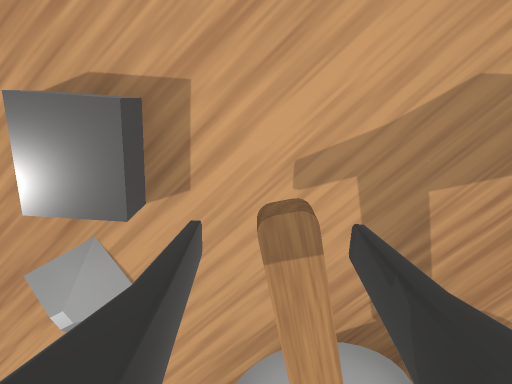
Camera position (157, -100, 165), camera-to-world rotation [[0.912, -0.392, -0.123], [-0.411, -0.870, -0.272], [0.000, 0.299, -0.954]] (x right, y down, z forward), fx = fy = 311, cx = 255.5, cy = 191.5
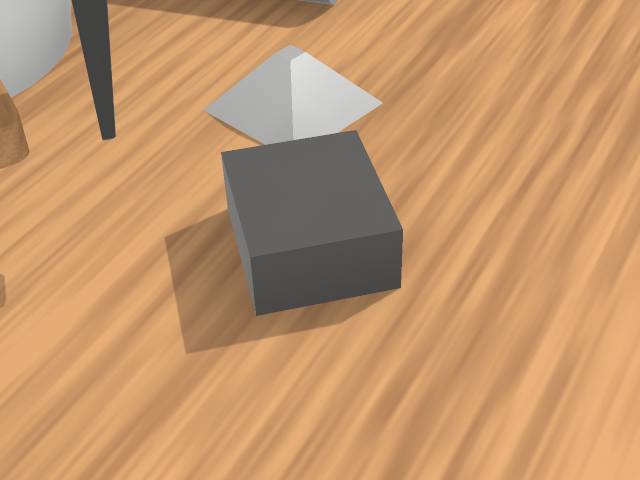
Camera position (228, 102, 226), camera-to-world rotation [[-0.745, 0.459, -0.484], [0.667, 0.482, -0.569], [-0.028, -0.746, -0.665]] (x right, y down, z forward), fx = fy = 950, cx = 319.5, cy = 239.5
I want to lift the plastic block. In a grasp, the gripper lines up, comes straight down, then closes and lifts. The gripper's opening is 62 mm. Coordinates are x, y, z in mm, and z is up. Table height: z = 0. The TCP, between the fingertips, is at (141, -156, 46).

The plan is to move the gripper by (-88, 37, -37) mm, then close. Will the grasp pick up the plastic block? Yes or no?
Yes
